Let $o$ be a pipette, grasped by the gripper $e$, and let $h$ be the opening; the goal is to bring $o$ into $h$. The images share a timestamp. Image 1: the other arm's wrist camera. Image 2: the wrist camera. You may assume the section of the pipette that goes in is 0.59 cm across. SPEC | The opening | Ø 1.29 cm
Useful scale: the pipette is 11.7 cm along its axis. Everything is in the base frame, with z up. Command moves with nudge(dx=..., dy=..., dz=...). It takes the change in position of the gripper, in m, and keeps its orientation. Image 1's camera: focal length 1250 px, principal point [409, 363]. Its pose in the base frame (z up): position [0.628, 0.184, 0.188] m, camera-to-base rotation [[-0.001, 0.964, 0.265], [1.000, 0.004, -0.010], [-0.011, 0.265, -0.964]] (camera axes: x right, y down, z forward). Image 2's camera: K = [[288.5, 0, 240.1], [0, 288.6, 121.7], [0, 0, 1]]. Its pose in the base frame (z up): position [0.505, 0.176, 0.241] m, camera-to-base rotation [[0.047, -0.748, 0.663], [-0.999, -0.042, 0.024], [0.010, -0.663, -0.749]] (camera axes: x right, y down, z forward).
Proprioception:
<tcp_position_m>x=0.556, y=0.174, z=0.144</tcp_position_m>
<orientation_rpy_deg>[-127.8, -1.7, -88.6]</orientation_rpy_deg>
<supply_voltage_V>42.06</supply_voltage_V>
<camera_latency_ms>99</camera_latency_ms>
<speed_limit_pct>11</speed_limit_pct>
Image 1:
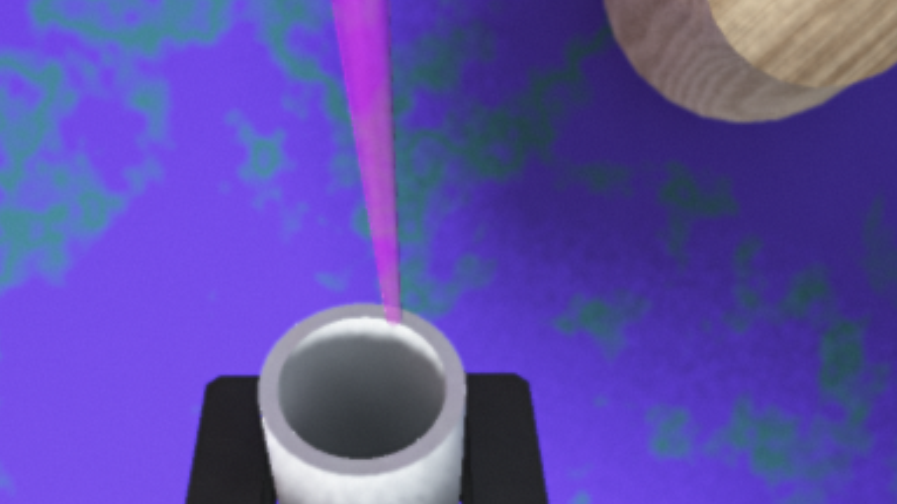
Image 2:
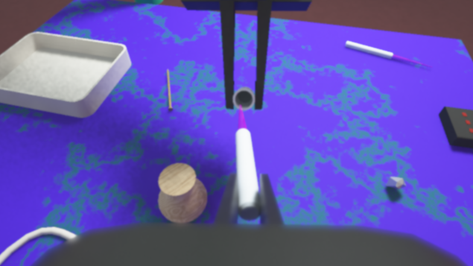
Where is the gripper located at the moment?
x=0.556, y=0.174, z=0.144

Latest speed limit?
11%
